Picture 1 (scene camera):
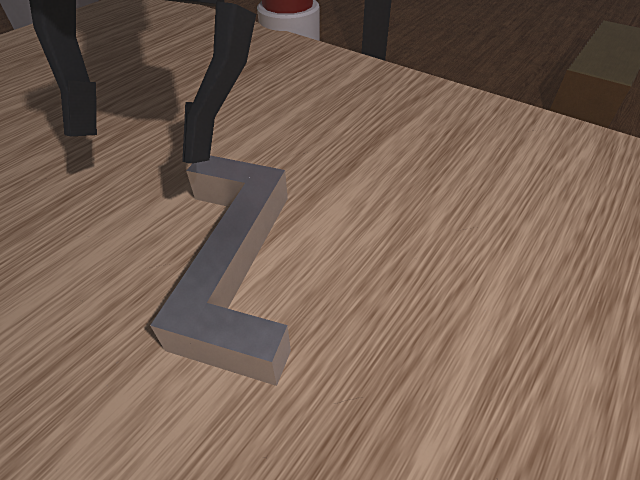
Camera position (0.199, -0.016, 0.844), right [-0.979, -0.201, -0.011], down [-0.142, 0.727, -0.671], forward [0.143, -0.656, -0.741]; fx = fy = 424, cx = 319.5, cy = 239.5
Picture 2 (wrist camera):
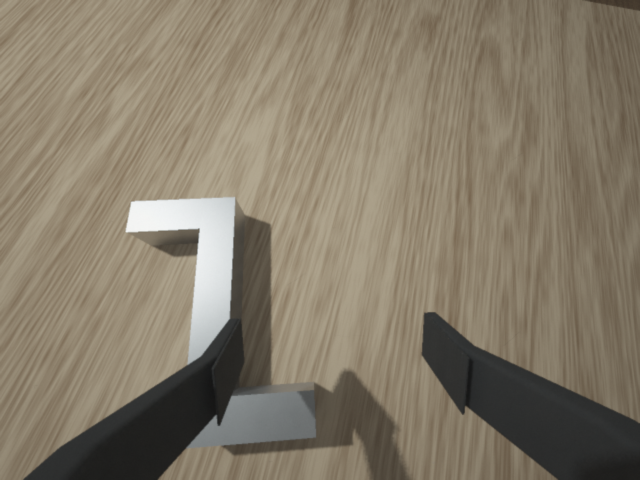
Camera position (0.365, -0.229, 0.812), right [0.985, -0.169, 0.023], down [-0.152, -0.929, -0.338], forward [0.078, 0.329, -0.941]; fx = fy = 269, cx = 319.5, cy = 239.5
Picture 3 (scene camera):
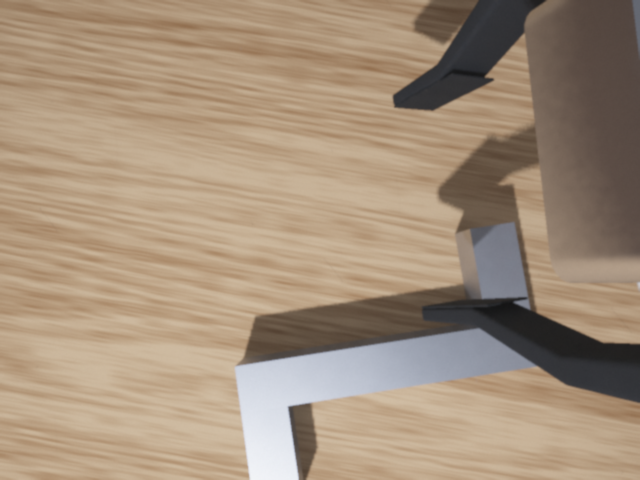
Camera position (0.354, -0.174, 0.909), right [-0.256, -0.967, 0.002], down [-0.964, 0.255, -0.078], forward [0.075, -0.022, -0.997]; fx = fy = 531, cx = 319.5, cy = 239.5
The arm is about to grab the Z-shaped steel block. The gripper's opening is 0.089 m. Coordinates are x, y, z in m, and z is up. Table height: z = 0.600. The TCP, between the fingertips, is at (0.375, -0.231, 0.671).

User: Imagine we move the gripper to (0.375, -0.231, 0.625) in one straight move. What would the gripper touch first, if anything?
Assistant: Nothing

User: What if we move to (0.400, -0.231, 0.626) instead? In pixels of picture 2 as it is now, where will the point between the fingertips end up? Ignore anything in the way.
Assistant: (365, 330)

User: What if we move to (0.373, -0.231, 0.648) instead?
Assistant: (328, 337)

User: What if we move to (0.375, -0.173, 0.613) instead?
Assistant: (314, 257)

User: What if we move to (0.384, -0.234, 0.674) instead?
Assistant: (354, 340)
